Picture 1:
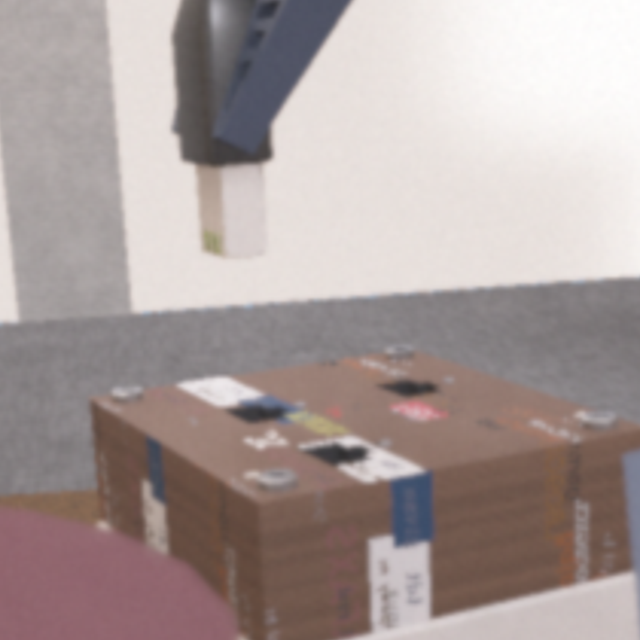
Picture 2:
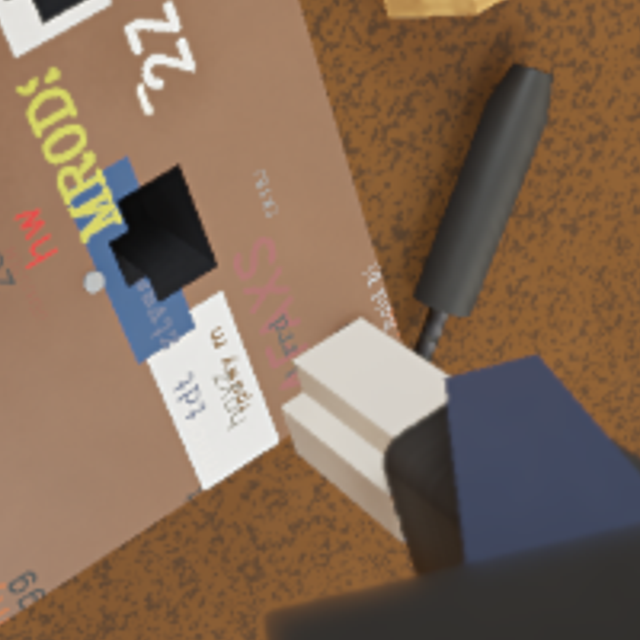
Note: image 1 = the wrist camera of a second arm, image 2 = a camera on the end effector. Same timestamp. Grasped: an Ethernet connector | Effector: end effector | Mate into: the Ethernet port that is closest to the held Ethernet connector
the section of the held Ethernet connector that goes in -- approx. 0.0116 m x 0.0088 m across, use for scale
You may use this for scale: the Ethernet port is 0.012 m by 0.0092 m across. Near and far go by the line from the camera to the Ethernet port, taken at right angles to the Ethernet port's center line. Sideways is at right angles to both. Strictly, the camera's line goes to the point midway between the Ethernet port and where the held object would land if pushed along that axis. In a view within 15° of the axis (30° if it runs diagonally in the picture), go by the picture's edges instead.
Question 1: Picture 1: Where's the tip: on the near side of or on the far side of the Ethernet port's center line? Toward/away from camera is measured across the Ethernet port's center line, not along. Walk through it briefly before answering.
Picture 1: tip at [232, 253], Ethernet port at [254, 413]
Picture 2: tip at [342, 393], Ethernet port at [168, 234]
Let g be the gap along the axis, d the offset away from picture 1's camera, and s the offset to the right in picture 1
s ≈ -2.1 mm
In picture 1 it looks 26.7 mm out along the axis: 0.97 g + 0.24 d = 26.7
In picture 2 it looks 2.1 mm across the axis (down is positive): 0.77 d + 0.64 s = 2.1
Solving: g = 26.4 mm, d = 4.5 mm
=> far side
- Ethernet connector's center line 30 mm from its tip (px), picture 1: [220, 66]
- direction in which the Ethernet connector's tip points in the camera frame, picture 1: [0.05, 0.95, 0.29]
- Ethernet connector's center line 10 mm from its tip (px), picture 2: [418, 450]
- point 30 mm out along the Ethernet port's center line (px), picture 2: [351, 366]
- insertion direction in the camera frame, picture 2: [-0.44, -0.40, 0.81]
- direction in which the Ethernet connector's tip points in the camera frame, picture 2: [-0.44, -0.40, 0.81]
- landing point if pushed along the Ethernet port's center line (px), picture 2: [186, 275]
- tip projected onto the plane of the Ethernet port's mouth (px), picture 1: [242, 408]
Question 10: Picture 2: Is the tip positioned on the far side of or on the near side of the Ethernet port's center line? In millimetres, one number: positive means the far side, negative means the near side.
4.5
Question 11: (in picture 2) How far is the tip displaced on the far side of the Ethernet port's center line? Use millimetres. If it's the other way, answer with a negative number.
4.5
